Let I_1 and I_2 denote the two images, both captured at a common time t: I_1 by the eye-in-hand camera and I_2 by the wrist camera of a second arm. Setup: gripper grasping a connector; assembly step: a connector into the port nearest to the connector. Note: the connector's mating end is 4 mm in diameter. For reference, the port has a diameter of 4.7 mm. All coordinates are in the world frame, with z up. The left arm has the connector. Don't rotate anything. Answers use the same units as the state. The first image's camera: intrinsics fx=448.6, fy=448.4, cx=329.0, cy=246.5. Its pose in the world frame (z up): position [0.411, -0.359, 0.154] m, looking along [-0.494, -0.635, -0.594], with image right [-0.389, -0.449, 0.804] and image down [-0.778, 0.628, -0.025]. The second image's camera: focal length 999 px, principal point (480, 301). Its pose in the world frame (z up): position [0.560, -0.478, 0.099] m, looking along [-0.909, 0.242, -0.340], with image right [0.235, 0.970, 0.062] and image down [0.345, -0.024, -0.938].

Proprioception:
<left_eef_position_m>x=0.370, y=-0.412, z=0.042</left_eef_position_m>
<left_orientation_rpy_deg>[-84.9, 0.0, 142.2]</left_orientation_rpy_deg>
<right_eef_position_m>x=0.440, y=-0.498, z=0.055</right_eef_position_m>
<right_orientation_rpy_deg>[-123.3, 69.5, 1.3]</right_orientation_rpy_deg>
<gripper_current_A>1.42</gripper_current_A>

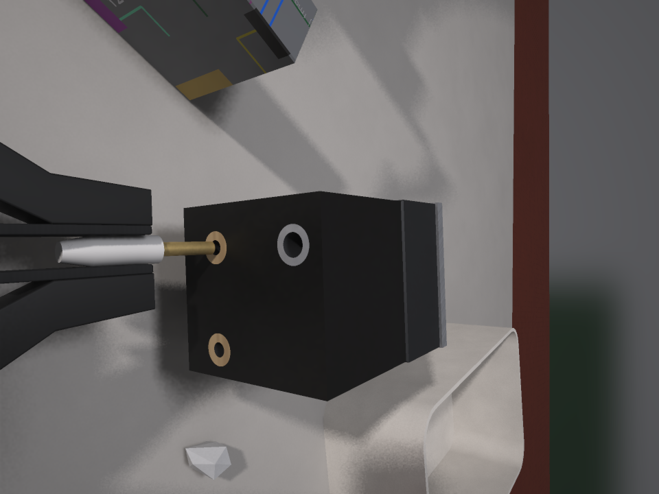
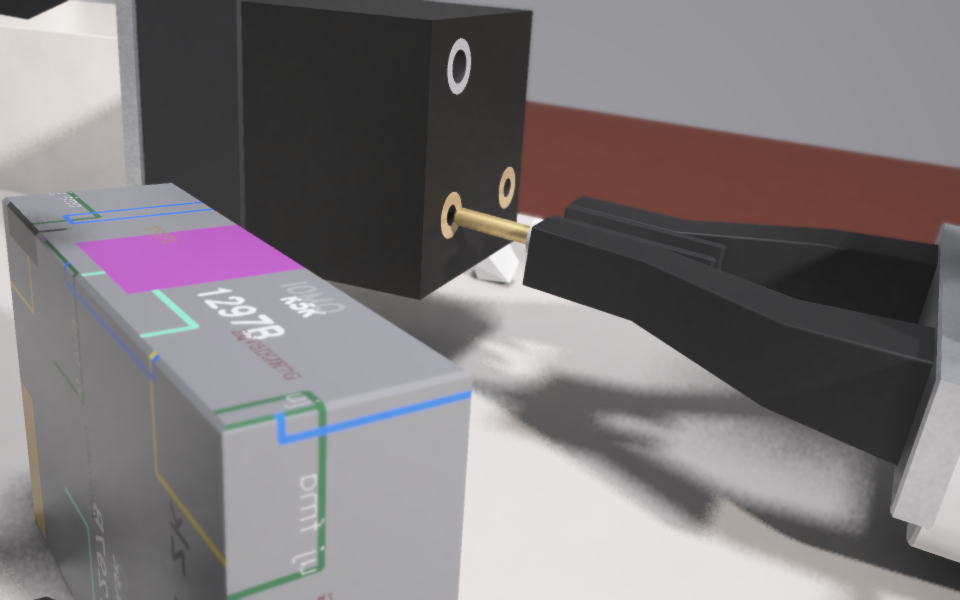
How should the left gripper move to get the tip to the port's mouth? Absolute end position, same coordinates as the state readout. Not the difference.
x=0.369, y=-0.413, z=0.042
